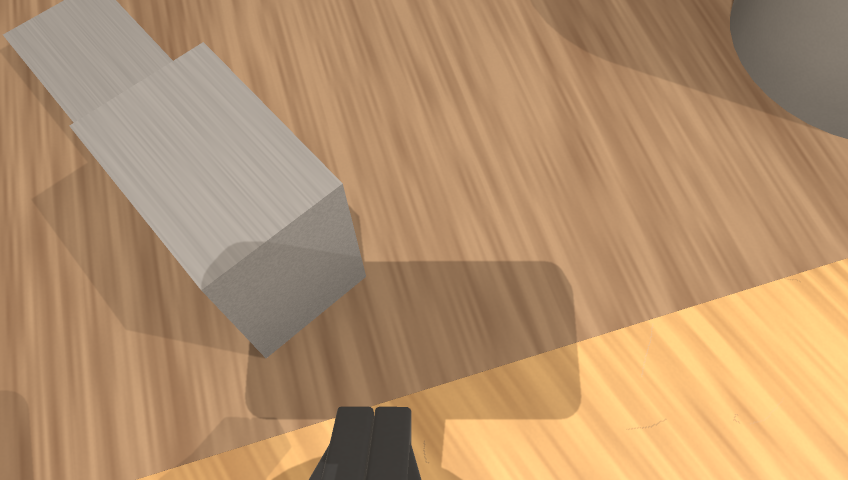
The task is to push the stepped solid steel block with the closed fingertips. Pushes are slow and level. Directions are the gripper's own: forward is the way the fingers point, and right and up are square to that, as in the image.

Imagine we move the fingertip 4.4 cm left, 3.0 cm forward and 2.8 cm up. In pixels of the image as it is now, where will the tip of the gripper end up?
[169, 219]

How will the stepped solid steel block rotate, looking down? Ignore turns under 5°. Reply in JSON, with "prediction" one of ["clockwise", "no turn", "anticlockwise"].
{"prediction": "clockwise"}

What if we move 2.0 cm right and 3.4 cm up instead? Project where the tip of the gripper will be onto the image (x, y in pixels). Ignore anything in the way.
[496, 252]

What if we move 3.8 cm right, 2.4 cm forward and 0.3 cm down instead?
[560, 366]

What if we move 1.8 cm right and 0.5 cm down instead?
[473, 449]
